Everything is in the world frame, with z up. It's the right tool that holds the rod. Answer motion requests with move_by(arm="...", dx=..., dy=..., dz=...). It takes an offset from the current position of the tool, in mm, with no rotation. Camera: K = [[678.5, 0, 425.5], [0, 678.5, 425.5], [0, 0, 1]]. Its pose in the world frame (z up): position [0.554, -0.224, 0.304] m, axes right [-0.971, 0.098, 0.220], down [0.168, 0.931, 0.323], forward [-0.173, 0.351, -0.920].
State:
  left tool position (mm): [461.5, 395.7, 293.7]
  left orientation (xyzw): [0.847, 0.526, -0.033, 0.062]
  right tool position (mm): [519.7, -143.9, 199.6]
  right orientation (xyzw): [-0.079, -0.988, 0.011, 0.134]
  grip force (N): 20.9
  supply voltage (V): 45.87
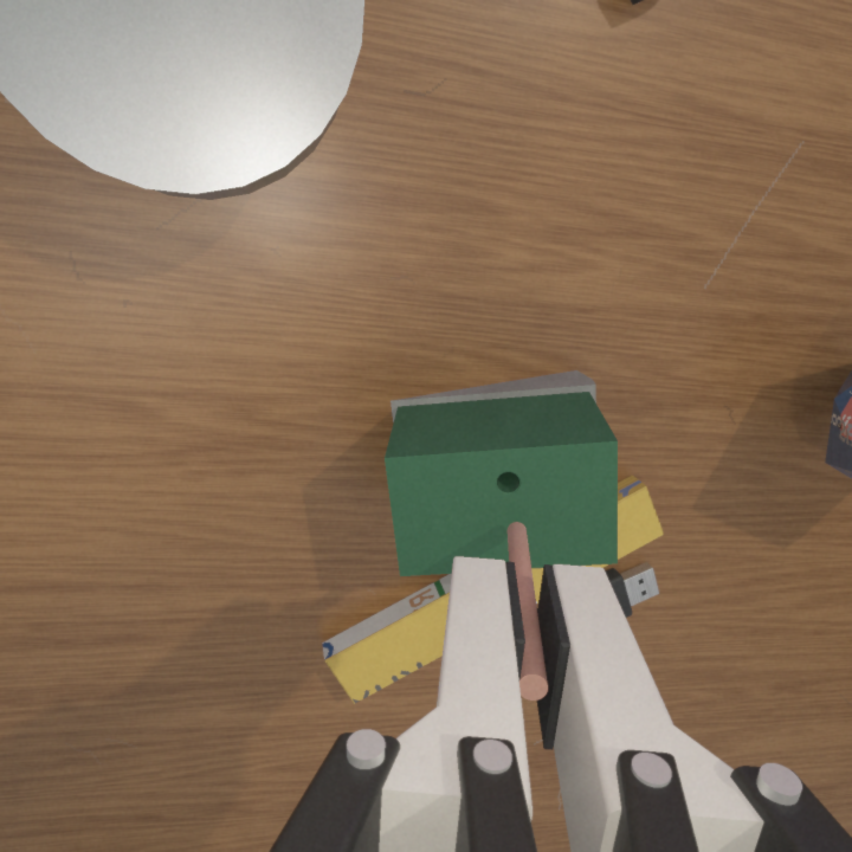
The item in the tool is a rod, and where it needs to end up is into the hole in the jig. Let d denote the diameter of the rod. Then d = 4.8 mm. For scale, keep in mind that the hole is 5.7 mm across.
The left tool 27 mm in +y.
move_by(arm="left", dx=0.0, dy=27.0, dz=0.0)
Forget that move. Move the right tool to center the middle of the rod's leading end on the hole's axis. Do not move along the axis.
move_by(arm="right", dx=1.1, dy=-11.2, dz=-0.3)
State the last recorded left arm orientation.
[0.847, 0.526, -0.033, 0.062]
